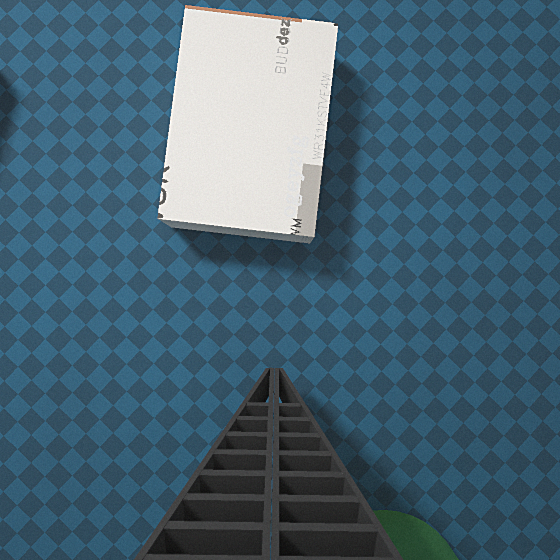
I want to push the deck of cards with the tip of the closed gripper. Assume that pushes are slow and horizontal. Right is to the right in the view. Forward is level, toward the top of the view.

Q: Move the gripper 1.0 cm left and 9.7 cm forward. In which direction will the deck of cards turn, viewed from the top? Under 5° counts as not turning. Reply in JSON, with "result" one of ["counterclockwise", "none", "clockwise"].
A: {"result": "none"}

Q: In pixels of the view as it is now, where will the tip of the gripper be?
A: [250, 141]

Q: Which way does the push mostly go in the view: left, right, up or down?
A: up
